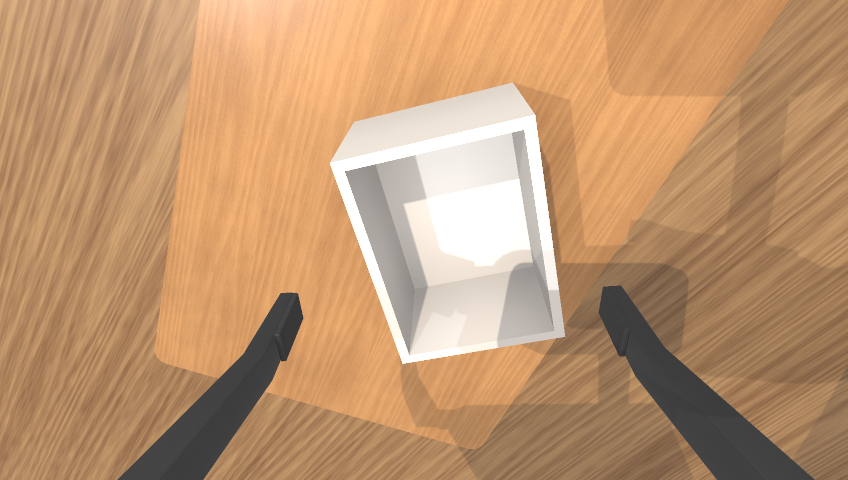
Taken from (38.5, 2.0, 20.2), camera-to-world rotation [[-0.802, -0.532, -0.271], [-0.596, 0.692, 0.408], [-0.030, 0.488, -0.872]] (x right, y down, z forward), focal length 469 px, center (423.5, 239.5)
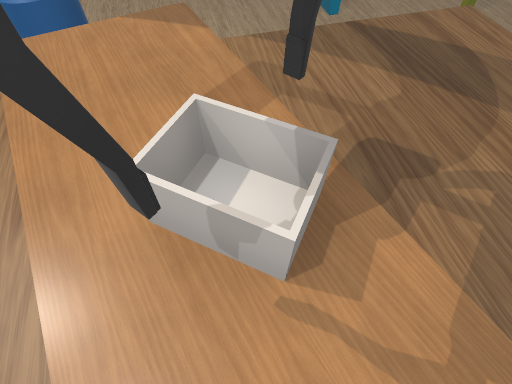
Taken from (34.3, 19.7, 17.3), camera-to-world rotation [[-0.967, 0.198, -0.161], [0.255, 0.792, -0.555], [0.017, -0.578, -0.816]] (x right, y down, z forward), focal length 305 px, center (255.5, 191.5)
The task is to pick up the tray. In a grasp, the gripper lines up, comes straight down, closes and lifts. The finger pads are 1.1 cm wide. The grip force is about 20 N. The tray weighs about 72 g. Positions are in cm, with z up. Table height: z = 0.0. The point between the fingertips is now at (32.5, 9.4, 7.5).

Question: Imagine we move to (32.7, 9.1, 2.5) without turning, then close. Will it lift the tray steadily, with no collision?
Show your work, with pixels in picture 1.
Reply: Open fingertips: (329, 228) and (566, 221)
Their height above the table: 2.5 cm
Way in: clear.
The fingers overlap it by 2.6 cm from their tips.
Width at the pads: 7.1 cm
Once gripped, the pads press on it about 10° from head-on.
Weight: about 72 g
Center of mass: (456, 221), 0.3 cm horizontally from the middle of where it's gripped
The pads can hold that.
Answer: Yes

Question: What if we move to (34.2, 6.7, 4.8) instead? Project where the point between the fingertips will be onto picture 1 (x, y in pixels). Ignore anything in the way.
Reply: (456, 185)

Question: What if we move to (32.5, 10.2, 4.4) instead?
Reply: (433, 269)
